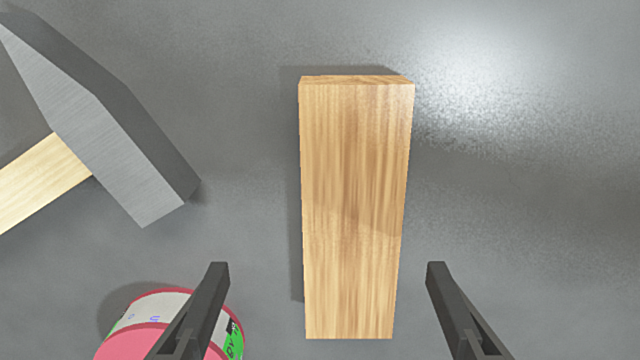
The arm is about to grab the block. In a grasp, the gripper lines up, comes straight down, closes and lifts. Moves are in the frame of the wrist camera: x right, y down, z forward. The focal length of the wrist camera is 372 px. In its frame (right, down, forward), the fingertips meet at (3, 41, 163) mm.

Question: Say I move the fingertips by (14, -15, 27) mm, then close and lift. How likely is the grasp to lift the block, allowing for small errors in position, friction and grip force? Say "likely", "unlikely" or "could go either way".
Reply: could go either way

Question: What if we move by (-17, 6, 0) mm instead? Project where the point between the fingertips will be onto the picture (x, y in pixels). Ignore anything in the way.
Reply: (288, 285)

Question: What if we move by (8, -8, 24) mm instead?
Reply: (341, 244)

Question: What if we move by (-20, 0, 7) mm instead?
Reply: (282, 269)

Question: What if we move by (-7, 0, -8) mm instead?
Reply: (311, 277)

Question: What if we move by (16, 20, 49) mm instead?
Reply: (353, 286)

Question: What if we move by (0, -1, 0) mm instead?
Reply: (327, 269)
